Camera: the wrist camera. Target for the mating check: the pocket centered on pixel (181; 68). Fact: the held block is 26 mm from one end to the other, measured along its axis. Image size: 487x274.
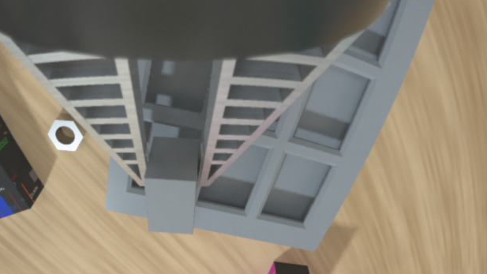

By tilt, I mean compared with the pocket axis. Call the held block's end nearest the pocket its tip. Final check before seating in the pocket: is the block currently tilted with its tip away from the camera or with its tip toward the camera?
It is tilted with its tip 10° toward the camera.
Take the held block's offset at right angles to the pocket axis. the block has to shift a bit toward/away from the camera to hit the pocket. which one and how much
toward, 43 mm
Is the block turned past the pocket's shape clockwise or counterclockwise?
counterclockwise
